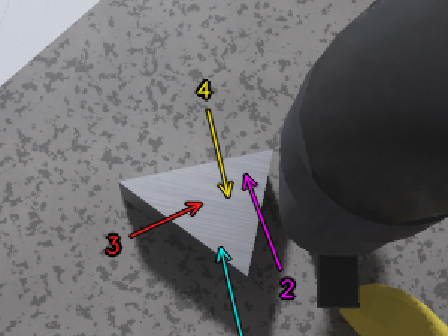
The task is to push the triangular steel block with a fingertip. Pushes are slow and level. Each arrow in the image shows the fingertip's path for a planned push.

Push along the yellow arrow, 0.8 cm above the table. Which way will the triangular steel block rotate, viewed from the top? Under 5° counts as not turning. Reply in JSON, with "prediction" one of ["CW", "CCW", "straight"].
{"prediction": "CW"}
